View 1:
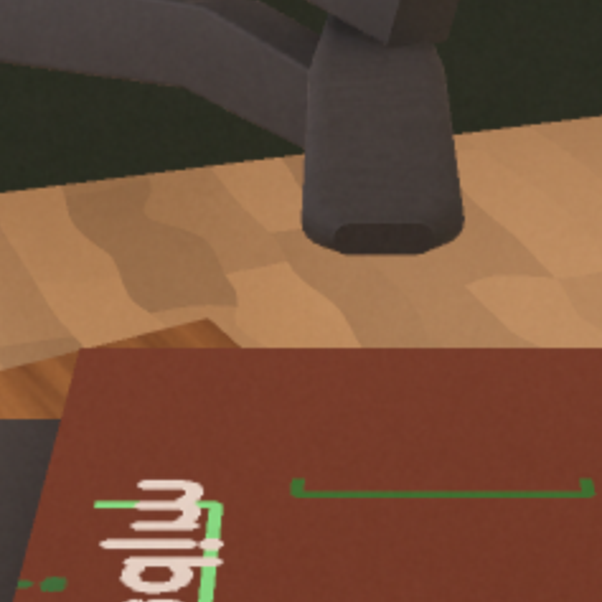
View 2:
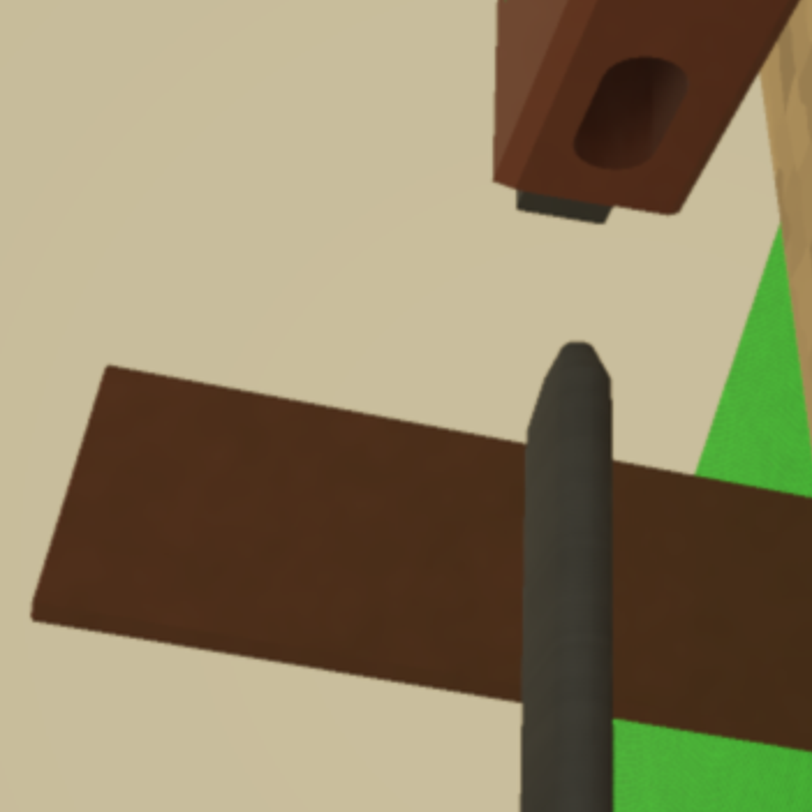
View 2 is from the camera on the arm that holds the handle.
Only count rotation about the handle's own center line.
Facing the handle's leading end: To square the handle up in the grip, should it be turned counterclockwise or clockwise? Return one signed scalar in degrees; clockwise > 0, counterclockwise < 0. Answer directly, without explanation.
16

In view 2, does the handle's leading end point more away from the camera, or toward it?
away
